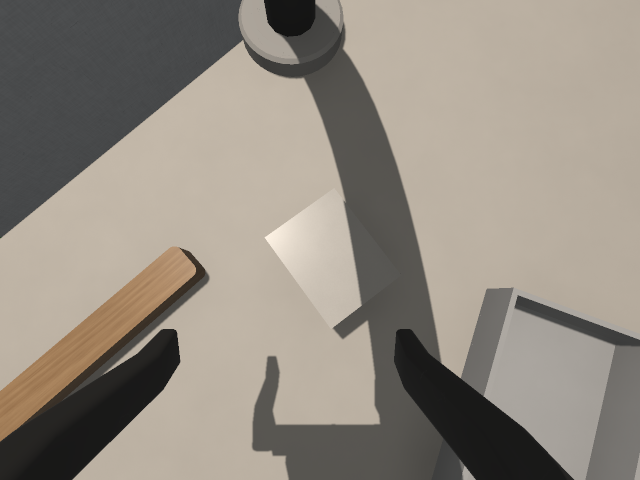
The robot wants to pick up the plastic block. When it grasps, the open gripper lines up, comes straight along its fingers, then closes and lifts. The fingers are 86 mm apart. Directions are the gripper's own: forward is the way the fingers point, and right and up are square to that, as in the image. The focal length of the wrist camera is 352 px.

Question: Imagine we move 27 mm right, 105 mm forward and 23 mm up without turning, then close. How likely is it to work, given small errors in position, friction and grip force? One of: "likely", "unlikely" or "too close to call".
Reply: unlikely

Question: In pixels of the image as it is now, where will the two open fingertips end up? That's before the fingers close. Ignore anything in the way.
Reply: (273, 227) and (402, 228)

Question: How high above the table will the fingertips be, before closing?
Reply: 54 mm

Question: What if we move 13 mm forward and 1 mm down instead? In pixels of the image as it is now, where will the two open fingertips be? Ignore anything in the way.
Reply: (190, 332) and (388, 332)

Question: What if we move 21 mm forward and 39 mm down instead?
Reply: (203, 393) and (379, 392)
